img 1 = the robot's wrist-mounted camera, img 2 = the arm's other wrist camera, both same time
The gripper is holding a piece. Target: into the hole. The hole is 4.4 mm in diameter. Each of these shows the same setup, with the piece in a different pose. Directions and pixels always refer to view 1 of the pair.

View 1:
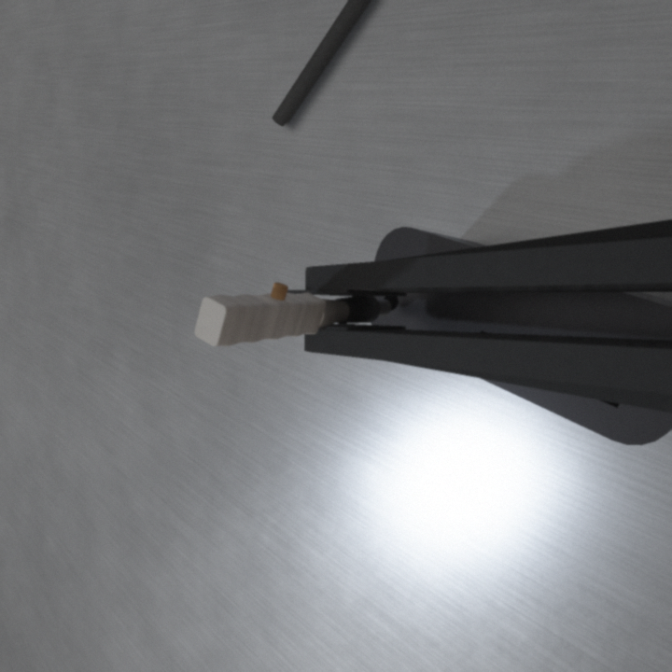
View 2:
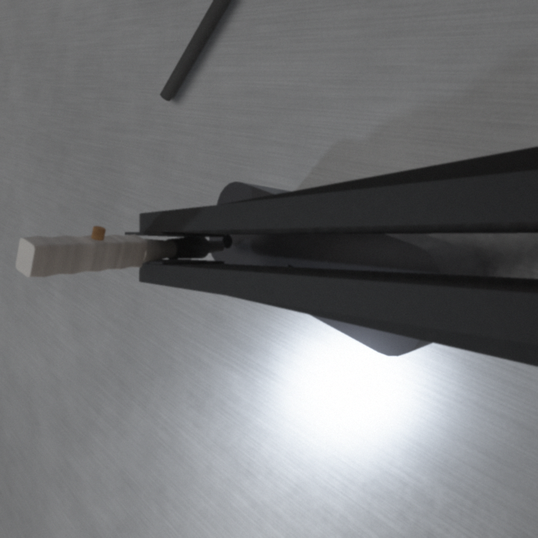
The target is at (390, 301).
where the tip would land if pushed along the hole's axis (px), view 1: (394, 307)
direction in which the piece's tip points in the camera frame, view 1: [0.51, -0.08, 0.85]
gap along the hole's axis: 4 mm

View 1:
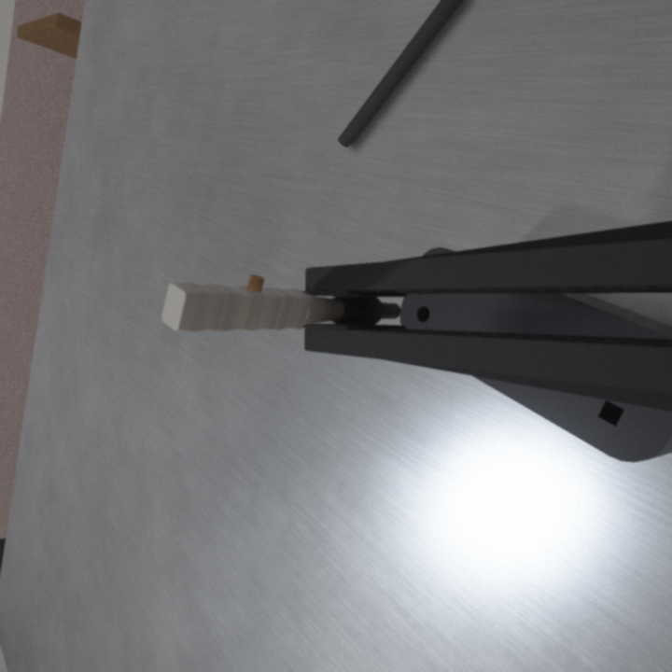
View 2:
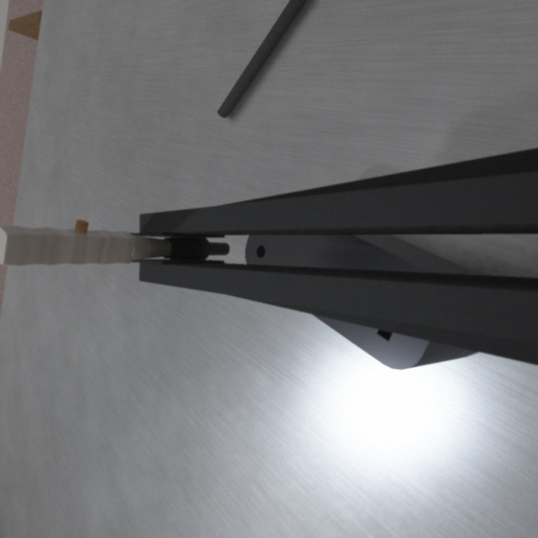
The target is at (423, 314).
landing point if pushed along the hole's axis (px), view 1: (447, 317)
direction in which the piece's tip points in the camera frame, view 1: [0.65, -0.03, 0.76]
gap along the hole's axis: 21 mm

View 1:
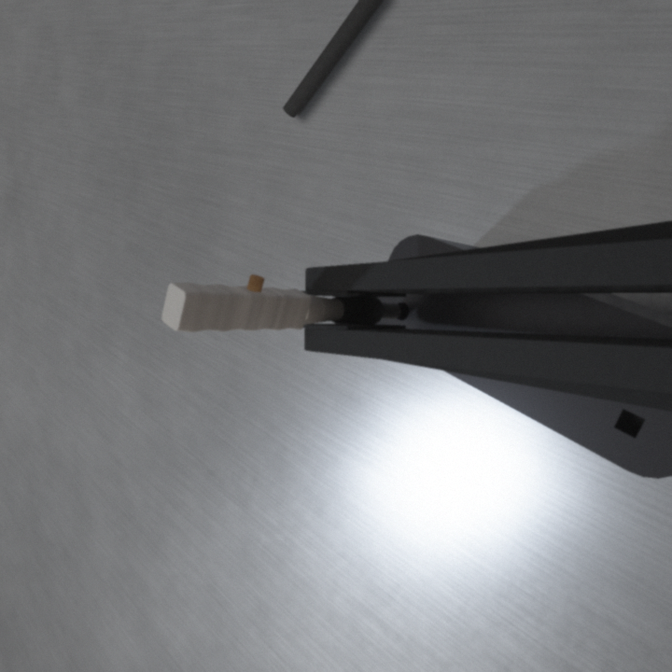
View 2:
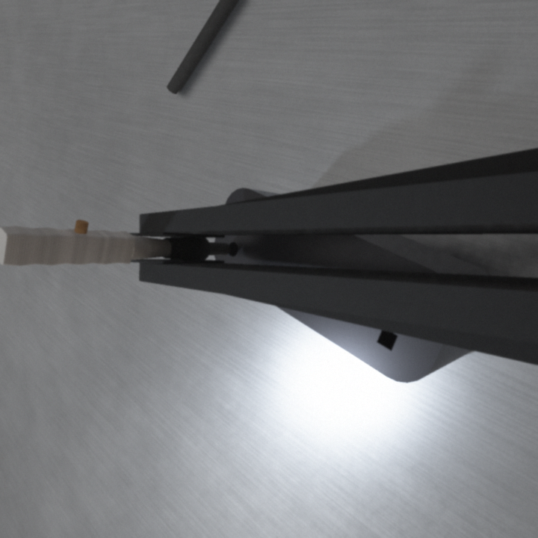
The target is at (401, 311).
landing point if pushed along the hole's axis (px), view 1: (401, 311)
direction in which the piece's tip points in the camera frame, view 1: [0.65, -0.03, 0.76]
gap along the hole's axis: 3 mm

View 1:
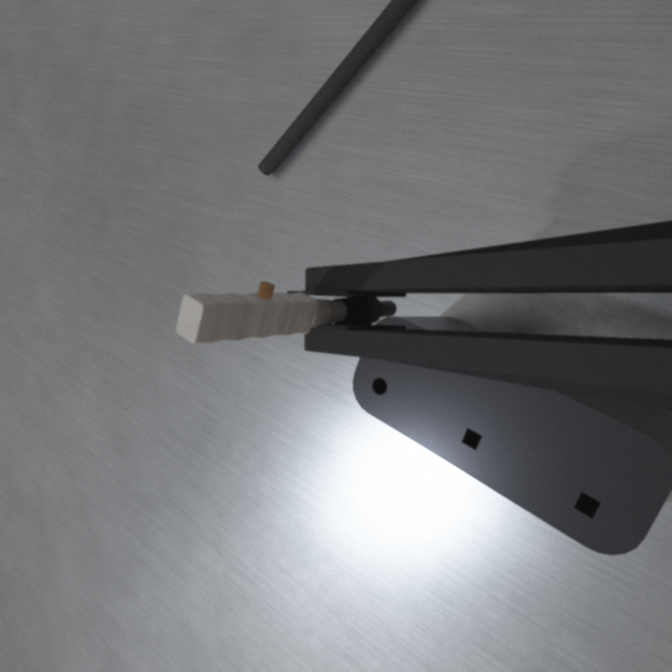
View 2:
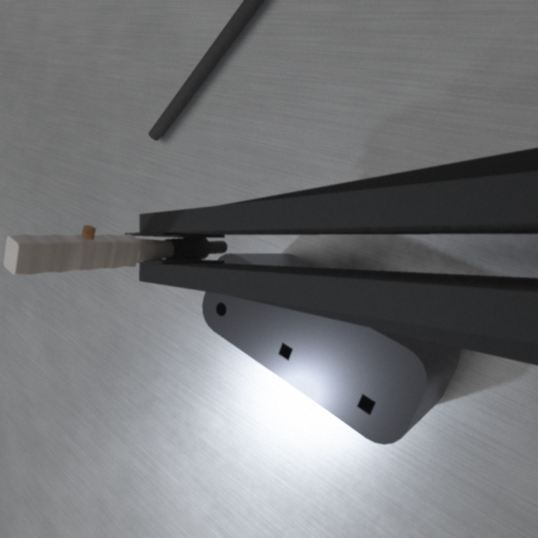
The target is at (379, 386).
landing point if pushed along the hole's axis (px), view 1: (403, 308)
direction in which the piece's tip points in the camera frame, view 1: [0.59, -0.07, 0.80]
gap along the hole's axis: 7 mm

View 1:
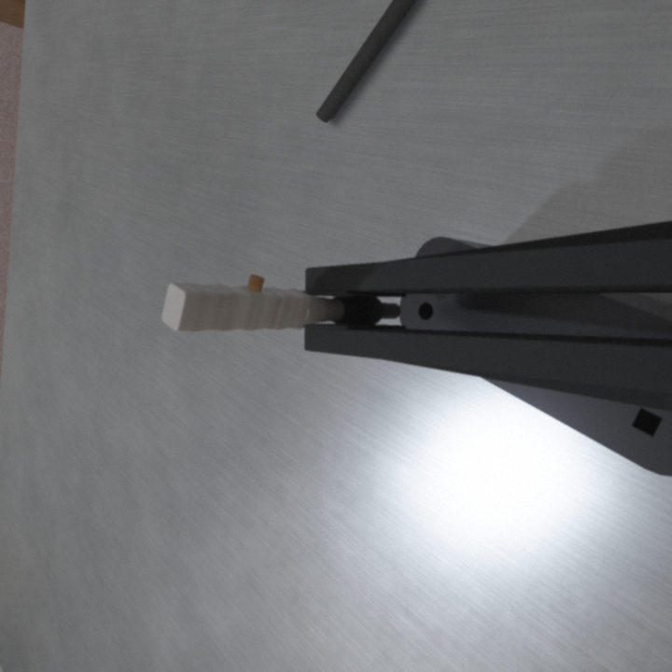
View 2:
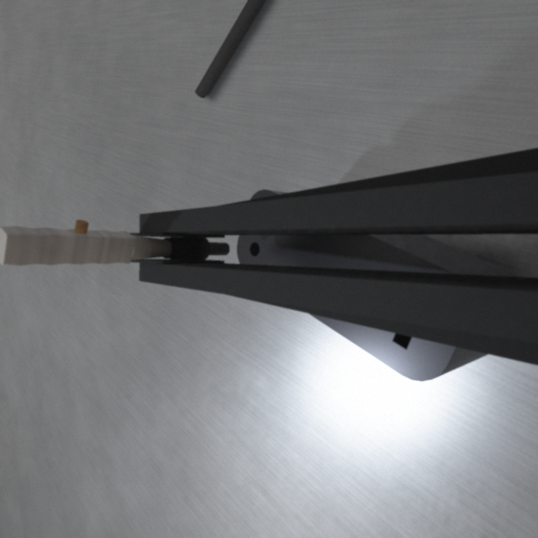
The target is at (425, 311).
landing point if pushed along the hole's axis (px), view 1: (420, 311)
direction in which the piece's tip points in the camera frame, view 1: [0.65, -0.03, 0.76]
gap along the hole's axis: 10 mm

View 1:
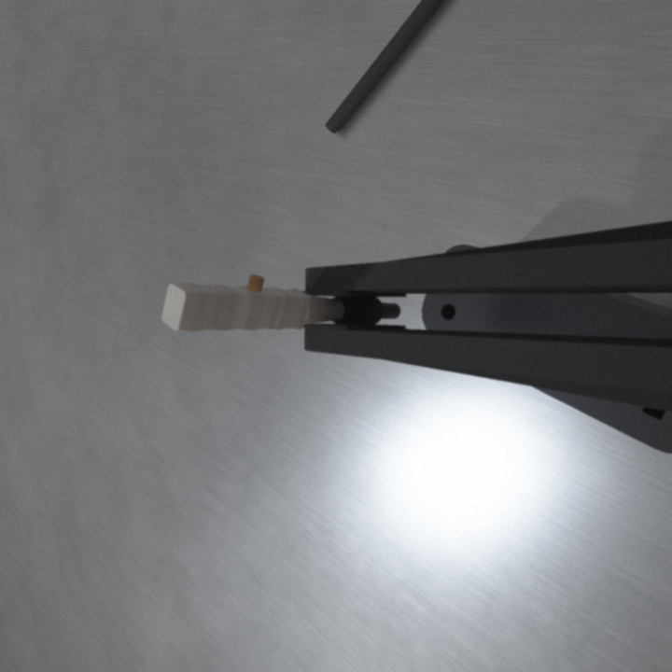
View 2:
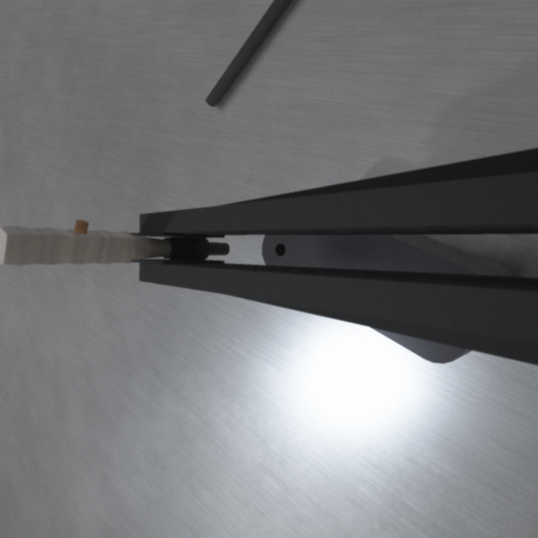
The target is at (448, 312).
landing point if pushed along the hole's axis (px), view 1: (448, 312)
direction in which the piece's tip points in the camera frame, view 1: [0.65, -0.03, 0.76]
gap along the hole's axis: 26 mm
